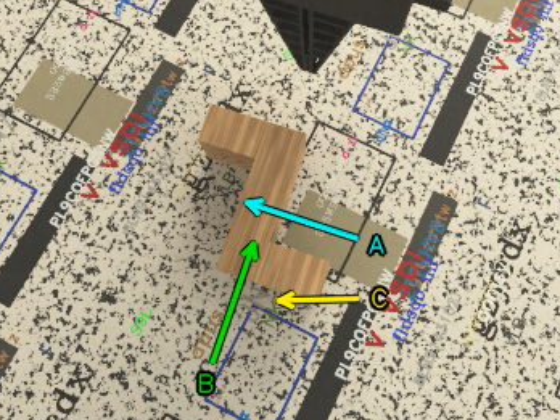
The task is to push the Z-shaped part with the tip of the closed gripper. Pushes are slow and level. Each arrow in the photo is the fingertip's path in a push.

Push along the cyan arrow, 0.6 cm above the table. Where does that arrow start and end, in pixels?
From [356, 238] to [247, 202]

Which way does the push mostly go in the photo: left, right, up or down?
left

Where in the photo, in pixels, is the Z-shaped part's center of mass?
[264, 205]

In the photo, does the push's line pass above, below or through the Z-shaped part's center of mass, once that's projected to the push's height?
Through it

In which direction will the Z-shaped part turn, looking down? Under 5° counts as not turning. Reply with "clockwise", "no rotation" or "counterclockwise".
no rotation
